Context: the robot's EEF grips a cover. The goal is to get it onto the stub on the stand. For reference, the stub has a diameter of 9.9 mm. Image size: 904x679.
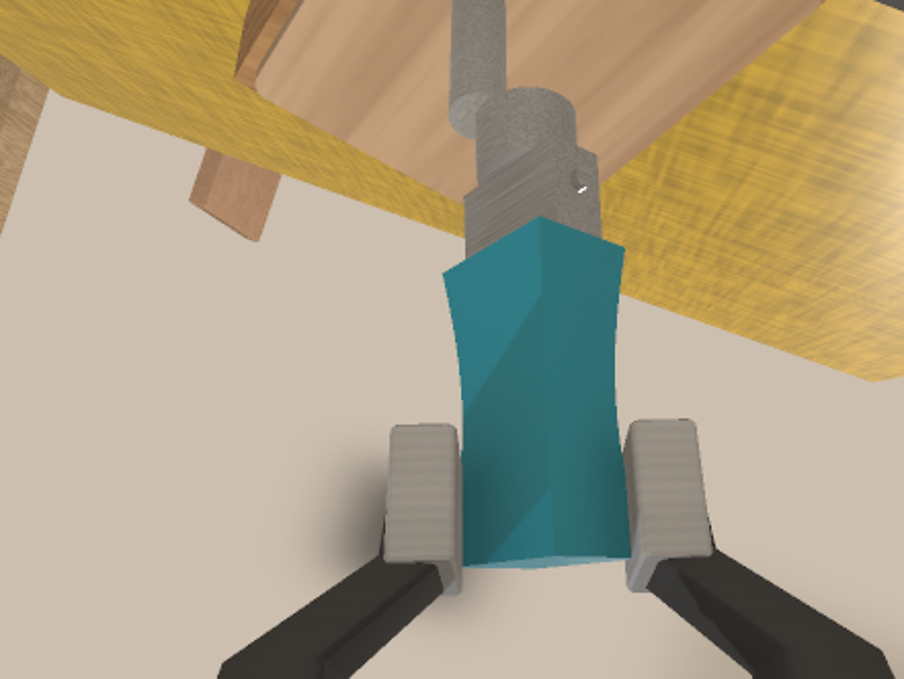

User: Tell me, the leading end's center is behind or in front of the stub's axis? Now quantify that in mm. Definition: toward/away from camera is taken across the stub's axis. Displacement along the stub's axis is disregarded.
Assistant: in front, 6.0 mm
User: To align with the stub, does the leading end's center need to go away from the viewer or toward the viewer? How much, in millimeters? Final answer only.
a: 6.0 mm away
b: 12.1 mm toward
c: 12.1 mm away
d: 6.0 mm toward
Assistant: a
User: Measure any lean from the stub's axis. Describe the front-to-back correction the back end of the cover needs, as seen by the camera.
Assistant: Leaning toward the camera
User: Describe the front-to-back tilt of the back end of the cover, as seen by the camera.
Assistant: Leaning away from the camera
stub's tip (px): [478, 125]
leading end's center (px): [525, 117]
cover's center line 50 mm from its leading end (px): [538, 425]
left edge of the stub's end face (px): [460, 126]
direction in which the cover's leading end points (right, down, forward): [-0.03, -0.98, 0.18]
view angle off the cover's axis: 56.8°
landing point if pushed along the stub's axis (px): [524, 95]
